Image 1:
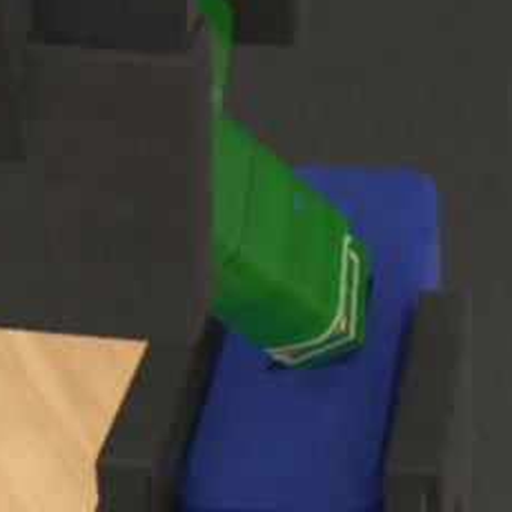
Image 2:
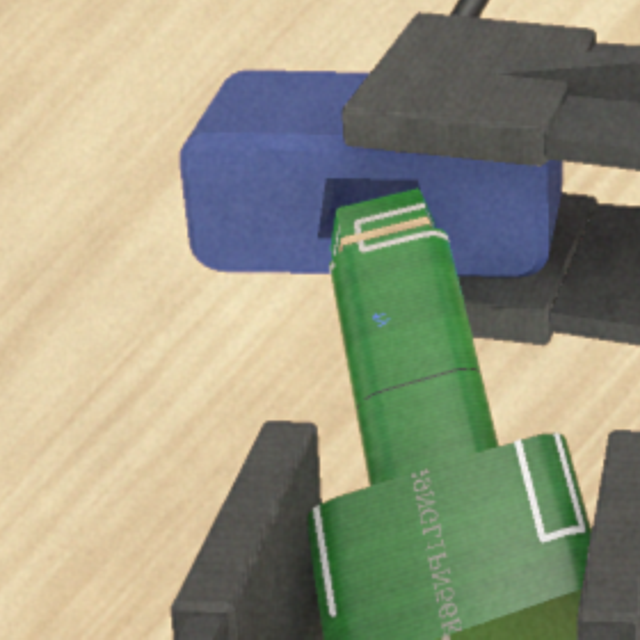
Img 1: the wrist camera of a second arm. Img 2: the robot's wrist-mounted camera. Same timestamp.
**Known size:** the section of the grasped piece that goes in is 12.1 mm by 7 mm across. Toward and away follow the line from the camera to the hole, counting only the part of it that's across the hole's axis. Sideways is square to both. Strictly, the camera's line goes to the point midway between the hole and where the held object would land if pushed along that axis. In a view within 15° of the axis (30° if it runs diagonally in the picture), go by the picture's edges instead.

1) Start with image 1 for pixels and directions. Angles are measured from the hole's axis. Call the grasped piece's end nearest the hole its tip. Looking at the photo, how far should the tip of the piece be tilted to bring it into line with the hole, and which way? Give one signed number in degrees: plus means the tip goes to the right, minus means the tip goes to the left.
-27°
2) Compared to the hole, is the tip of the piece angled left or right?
Right.
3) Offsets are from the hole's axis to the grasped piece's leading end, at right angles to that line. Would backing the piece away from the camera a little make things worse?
No
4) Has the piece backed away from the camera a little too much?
No
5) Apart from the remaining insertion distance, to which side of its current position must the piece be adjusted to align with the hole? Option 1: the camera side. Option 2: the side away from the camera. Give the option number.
2
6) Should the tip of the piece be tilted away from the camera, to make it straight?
No
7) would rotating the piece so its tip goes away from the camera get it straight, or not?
no
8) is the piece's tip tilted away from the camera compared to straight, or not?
yes
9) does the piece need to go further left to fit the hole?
yes
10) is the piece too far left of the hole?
no
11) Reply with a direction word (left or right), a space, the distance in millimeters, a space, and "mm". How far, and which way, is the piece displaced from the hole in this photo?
right 1 mm
